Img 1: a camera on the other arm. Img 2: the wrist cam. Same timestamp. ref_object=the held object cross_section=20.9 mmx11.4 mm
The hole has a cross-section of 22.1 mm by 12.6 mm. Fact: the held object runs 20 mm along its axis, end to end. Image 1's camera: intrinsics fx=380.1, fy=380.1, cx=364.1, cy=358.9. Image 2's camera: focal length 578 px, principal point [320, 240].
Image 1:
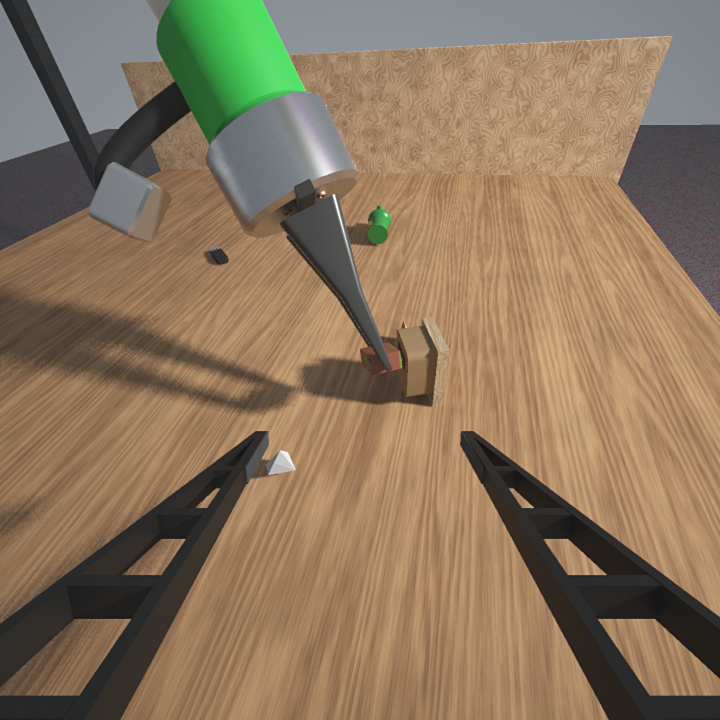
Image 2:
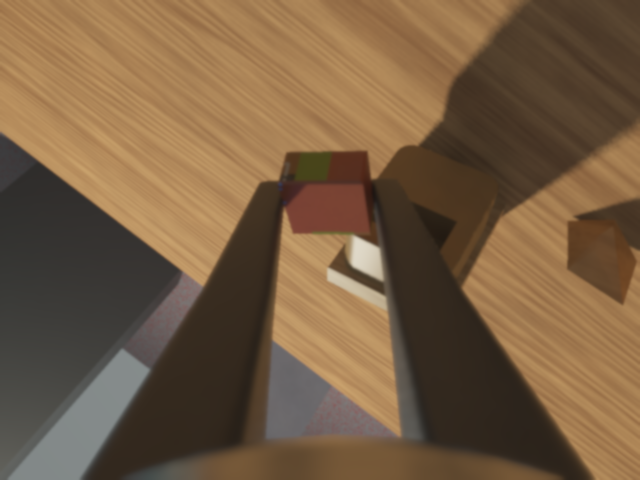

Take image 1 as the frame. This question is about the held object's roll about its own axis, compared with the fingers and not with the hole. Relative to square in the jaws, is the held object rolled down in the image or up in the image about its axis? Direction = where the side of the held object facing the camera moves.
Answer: down
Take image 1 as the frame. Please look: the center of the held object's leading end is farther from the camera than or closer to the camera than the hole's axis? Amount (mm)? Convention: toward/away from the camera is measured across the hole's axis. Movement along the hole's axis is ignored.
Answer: closer, 23 mm
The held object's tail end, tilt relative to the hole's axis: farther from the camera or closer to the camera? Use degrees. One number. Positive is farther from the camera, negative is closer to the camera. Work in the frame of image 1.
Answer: -8
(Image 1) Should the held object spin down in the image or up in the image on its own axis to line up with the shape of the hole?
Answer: down
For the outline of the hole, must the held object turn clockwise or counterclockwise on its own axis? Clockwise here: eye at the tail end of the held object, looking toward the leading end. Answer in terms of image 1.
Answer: clockwise
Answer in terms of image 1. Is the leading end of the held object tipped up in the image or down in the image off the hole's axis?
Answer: up
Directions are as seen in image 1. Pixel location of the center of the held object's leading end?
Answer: [395, 354]
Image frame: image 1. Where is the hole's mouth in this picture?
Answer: [401, 355]
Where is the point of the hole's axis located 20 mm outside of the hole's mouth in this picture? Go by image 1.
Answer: [373, 359]
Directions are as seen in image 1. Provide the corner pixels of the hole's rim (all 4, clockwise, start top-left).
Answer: [397, 339], [405, 359], [405, 372], [397, 352]
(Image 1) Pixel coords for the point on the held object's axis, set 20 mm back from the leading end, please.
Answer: [365, 361]
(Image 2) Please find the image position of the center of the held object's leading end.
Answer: [334, 219]
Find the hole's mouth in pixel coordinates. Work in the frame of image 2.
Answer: [413, 220]
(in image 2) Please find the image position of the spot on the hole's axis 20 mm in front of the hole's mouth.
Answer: [422, 173]
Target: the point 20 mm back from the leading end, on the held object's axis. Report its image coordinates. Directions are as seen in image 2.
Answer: [322, 166]
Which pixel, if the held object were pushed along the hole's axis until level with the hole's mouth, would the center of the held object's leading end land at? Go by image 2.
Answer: [333, 236]
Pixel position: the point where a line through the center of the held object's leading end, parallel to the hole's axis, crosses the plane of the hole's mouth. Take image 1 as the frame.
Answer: [407, 352]
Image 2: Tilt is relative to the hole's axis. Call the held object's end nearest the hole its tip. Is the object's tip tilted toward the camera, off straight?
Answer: Yes.
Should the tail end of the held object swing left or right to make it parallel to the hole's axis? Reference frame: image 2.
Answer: right
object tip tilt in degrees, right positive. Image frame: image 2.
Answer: 9
